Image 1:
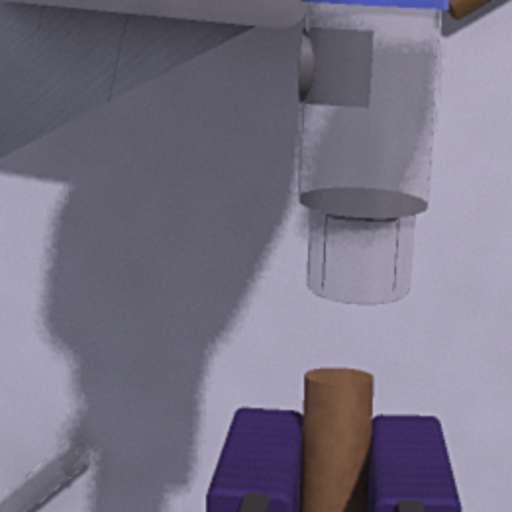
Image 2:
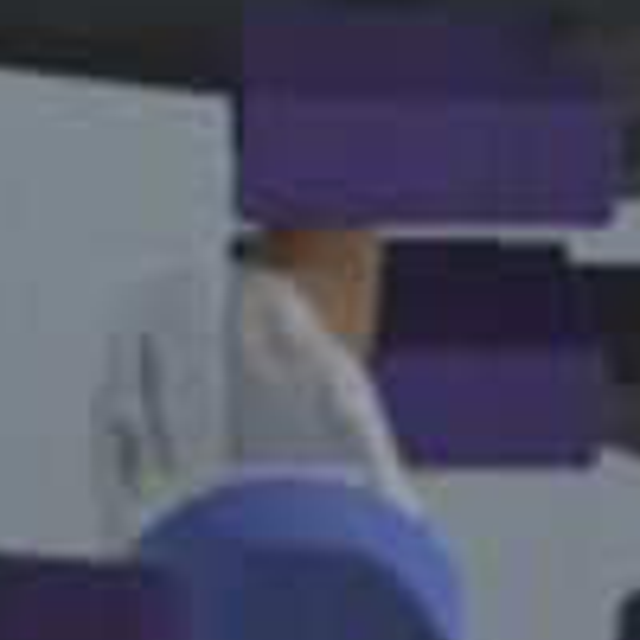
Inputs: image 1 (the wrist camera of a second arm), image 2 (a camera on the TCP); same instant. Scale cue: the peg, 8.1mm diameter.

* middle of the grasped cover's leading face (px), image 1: (358, 288)
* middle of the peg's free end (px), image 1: (339, 375)
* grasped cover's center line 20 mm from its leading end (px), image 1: (367, 124)
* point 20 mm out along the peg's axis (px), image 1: (346, 207)
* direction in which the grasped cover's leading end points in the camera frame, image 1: [-0.06, 1.00, 0.06]
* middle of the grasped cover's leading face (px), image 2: (215, 361)
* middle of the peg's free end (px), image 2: (304, 329)
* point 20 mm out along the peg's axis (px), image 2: (284, 468)
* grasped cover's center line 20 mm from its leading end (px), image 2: (251, 512)
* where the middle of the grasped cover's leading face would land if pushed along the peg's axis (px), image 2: (228, 297)
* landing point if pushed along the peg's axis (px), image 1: (354, 367)

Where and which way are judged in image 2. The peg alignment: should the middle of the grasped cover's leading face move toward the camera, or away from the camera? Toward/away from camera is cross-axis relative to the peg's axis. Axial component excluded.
away

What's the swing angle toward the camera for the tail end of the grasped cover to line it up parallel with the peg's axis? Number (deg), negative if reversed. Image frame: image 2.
-2

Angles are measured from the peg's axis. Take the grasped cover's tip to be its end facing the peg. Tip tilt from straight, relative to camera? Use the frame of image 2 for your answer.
2° away from the camera.

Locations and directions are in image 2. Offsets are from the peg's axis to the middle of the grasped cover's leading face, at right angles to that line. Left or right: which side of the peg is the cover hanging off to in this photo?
left

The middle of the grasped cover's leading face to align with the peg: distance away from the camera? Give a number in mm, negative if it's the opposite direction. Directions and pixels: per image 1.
-4.6

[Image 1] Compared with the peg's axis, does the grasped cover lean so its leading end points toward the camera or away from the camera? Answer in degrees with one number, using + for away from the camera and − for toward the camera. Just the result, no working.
10
